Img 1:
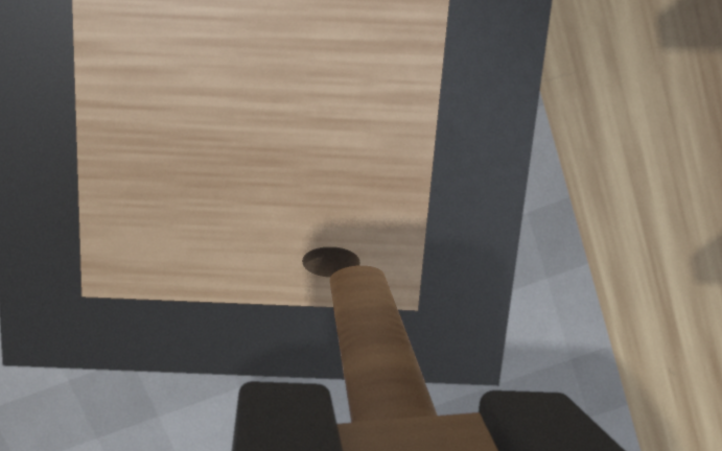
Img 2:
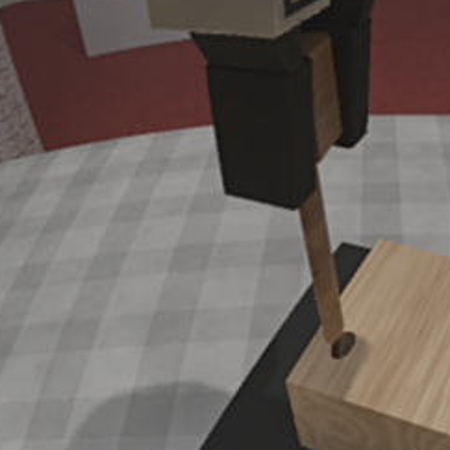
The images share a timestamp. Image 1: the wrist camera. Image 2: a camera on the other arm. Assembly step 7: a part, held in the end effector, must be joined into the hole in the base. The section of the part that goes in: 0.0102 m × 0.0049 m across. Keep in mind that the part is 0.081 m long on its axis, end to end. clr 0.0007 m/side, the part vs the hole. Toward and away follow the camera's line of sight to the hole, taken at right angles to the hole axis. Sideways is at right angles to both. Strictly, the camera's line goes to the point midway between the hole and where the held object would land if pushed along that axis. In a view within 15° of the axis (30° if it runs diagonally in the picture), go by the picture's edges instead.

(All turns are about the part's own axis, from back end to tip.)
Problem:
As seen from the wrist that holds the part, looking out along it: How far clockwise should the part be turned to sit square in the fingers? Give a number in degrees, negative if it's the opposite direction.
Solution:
9
